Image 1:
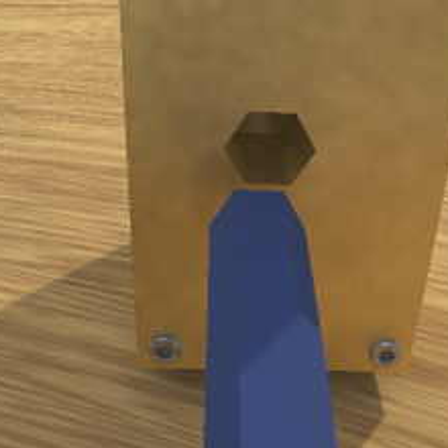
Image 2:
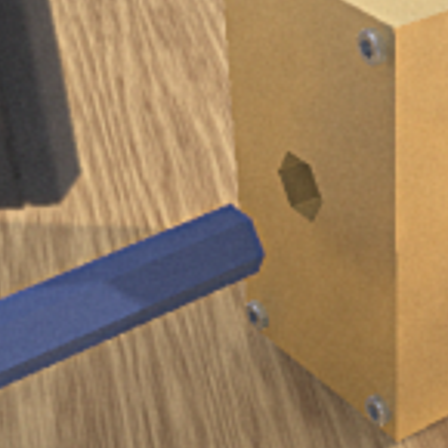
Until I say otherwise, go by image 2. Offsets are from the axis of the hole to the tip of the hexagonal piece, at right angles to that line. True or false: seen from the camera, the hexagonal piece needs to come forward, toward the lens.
True

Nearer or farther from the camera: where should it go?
nearer

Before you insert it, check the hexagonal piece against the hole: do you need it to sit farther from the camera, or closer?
Closer

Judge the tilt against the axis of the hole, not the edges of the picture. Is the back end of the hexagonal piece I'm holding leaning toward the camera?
No.

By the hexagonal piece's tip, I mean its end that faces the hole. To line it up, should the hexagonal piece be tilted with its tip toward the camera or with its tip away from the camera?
Tilt it 2.9° with its tip away from the camera.

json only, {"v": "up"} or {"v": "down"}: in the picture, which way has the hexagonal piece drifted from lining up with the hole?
{"v": "down"}
